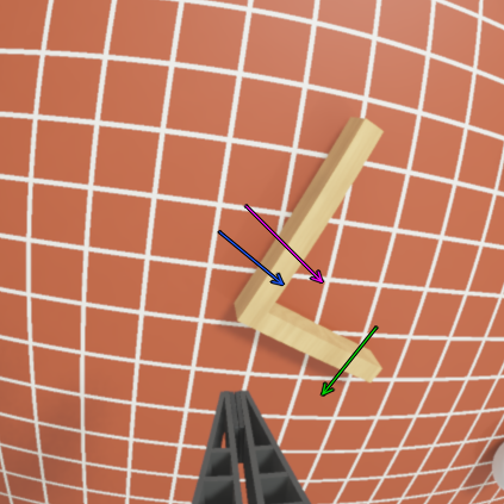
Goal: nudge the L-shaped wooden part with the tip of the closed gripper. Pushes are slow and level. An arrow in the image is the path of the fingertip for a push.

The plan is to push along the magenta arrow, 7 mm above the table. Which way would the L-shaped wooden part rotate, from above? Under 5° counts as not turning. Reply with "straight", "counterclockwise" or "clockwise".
straight
